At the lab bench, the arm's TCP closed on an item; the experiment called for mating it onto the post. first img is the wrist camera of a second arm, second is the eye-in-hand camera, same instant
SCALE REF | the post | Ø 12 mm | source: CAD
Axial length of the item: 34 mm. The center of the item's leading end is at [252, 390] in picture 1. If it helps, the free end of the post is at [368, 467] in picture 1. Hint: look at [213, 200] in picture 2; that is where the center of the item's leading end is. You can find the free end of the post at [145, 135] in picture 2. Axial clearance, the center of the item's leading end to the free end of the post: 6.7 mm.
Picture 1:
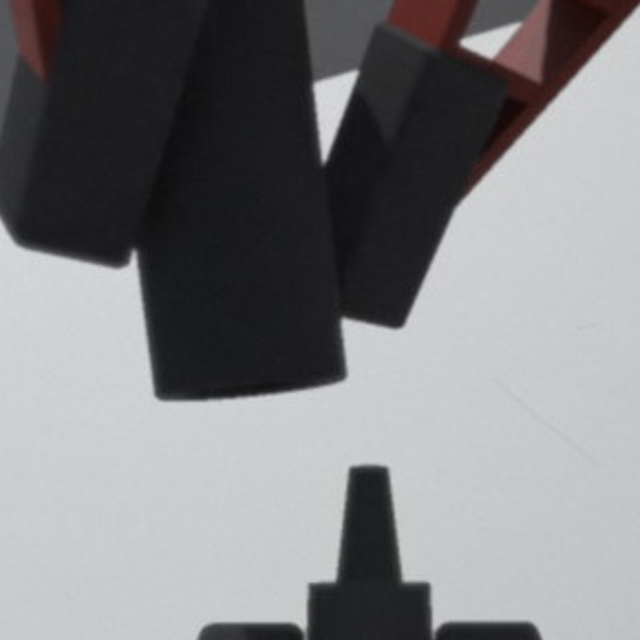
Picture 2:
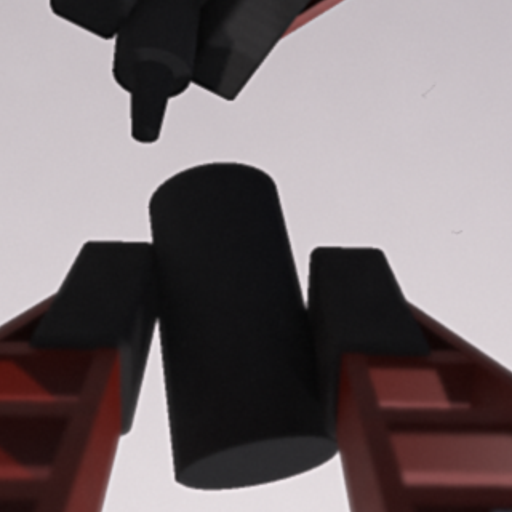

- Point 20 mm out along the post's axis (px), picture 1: [367, 249]
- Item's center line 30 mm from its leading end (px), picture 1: [209, 40]
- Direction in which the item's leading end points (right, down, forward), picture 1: [0.11, 0.99, 0.07]
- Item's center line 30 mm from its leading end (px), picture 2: [253, 429]
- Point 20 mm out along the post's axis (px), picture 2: [128, 276]
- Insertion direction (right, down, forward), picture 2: [0.01, -0.84, 0.54]
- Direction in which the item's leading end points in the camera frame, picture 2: [-0.18, -0.80, 0.58]
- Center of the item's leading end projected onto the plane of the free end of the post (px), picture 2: [215, 158]
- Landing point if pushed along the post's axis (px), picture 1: [252, 465]
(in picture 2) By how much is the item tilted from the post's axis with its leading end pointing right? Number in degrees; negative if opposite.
-10
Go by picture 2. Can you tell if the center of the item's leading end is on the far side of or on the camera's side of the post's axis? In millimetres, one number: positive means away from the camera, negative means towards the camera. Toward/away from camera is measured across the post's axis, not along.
4.0
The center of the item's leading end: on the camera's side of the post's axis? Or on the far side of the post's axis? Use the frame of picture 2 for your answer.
Far side
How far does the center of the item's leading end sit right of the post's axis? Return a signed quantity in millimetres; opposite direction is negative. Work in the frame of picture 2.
9.5
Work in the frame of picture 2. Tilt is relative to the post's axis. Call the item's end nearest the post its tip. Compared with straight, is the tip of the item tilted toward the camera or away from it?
The tip is tilted 5° away from the camera.
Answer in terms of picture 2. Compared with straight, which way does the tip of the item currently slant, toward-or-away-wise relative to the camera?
Away from the camera
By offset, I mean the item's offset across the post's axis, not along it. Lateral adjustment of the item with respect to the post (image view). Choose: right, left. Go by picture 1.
Right
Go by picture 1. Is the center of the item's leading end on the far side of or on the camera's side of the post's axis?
Camera's side
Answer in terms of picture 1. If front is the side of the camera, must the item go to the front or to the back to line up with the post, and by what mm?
To the back, 0.9 mm.
